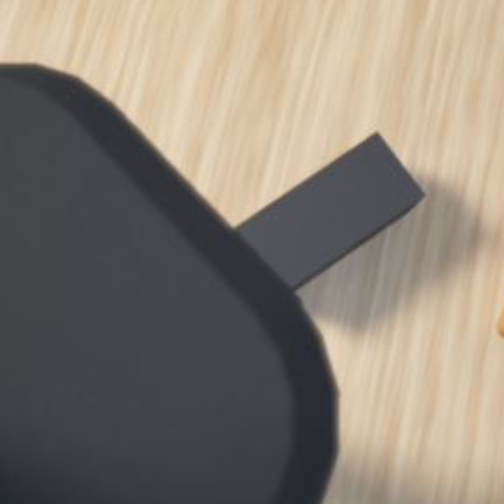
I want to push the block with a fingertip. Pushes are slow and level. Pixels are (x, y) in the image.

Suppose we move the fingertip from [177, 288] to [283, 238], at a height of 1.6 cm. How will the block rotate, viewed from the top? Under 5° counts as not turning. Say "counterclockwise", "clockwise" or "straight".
straight
